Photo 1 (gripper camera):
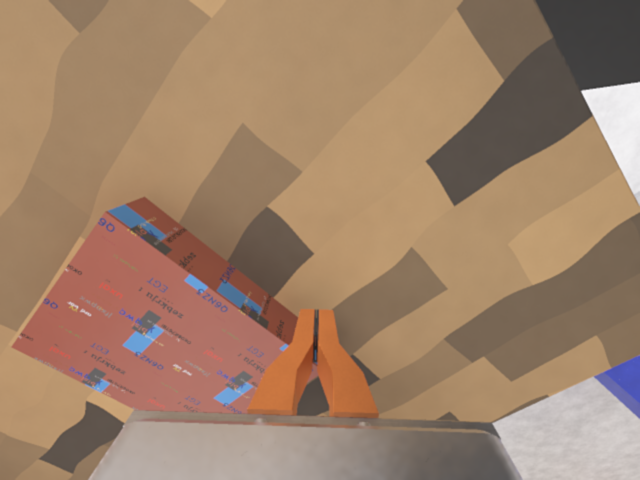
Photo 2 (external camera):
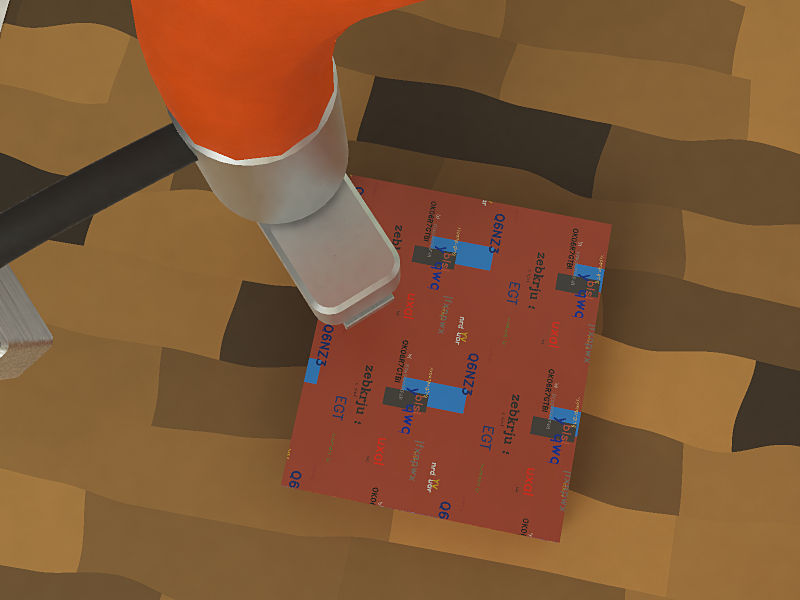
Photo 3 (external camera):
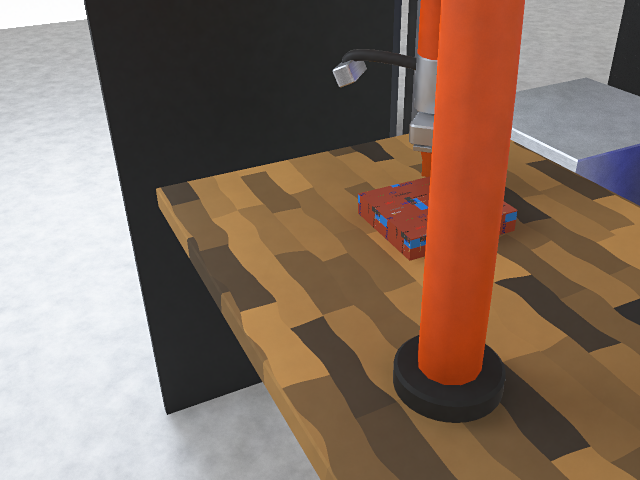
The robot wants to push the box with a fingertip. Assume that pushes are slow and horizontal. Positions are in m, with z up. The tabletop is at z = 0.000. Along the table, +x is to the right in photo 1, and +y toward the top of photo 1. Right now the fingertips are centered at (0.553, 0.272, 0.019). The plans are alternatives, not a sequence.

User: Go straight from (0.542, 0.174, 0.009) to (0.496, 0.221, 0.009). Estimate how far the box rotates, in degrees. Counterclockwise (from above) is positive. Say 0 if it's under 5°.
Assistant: 0

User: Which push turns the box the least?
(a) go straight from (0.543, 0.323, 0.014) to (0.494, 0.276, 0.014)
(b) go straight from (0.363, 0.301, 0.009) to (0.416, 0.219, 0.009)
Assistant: (a)

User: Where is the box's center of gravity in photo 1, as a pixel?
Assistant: (181, 341)

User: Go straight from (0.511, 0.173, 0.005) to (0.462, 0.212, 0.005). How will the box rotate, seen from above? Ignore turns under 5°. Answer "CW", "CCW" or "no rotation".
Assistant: CW

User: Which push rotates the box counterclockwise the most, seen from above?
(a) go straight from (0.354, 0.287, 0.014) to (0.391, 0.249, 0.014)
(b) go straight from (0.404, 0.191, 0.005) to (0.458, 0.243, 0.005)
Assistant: (a)

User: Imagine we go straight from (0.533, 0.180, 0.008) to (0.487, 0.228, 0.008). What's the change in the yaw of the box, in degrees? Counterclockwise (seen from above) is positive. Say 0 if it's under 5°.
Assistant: 0

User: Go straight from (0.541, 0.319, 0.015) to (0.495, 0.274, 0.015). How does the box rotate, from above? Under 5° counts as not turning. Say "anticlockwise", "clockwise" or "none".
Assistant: none

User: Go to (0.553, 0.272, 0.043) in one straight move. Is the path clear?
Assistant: Yes.

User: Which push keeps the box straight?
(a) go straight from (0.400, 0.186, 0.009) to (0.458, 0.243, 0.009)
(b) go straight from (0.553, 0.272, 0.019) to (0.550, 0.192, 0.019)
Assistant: (a)

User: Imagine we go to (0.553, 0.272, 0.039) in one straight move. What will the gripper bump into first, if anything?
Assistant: Nothing

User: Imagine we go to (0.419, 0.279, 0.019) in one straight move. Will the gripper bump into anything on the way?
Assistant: Yes.
